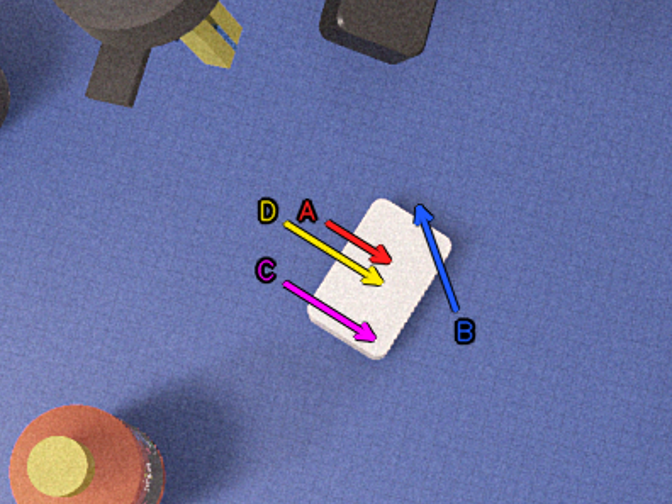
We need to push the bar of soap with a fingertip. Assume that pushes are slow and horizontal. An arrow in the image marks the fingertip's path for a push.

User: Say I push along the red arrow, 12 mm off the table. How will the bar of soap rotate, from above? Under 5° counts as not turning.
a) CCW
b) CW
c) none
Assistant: b

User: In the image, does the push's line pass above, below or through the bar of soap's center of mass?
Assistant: Above it

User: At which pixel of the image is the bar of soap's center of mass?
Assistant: (379, 279)

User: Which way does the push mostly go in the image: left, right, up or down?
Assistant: right

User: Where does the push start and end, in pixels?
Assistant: From (328, 223) to (387, 260)
